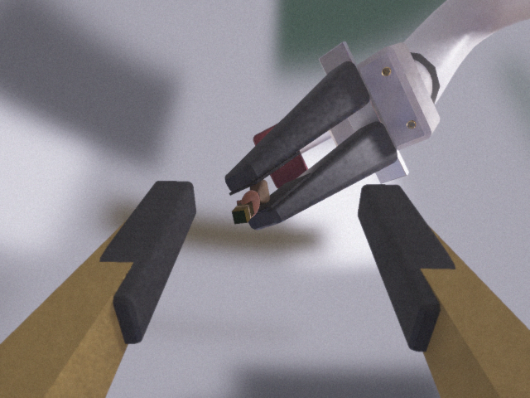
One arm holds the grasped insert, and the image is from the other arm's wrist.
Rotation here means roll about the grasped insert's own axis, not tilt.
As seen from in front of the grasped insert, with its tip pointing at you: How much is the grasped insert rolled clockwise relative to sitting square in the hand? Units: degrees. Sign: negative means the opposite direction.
19
